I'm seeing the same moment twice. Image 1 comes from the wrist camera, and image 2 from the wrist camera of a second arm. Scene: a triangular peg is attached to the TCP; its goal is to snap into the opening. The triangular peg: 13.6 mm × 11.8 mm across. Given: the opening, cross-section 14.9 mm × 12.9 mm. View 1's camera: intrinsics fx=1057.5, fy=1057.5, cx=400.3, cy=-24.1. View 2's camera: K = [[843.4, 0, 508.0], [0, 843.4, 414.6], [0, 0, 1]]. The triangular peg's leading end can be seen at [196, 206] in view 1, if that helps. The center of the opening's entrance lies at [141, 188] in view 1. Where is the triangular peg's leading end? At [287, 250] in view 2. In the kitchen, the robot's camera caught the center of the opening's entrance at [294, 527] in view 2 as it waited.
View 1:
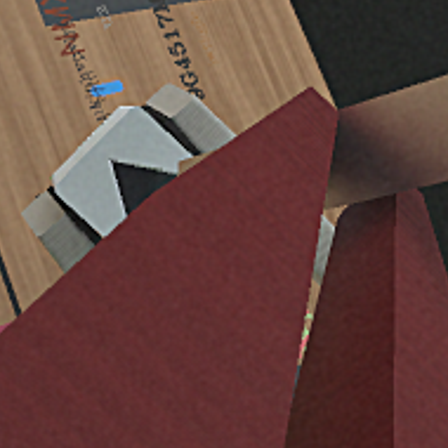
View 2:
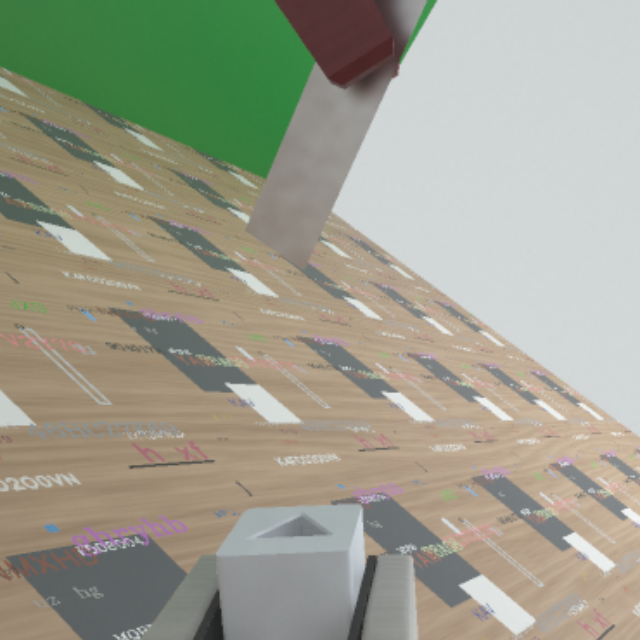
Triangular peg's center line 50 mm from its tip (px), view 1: [421, 144]
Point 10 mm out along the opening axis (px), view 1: [146, 192]
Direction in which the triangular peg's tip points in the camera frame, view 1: [-0.73, 0.30, 0.62]
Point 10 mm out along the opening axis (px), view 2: [290, 478]
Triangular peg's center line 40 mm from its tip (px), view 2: [382, 35]
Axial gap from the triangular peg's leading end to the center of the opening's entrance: 53.2 mm
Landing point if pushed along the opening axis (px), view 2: [308, 530]
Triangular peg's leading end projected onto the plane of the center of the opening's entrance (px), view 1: [157, 183]
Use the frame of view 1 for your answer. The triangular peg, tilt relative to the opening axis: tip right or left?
Left
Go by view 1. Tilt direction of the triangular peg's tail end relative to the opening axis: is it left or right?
Right
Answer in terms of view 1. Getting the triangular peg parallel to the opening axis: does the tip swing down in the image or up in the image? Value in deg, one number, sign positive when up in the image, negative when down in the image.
13
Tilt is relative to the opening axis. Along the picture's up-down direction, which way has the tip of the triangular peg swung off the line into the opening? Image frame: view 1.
Downward
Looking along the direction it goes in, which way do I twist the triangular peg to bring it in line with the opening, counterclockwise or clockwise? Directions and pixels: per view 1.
Twist it 24° counterclockwise.
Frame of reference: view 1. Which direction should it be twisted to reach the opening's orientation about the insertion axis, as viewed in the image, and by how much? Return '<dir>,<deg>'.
counterclockwise,24
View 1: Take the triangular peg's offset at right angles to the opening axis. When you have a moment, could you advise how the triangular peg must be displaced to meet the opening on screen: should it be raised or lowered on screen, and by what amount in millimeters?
Lowered, 0.9 mm
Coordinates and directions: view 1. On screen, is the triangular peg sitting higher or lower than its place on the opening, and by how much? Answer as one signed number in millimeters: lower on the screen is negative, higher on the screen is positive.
+0.9 mm
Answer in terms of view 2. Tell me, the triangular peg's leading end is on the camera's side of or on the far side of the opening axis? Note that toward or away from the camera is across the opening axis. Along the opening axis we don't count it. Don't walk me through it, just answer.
Camera's side
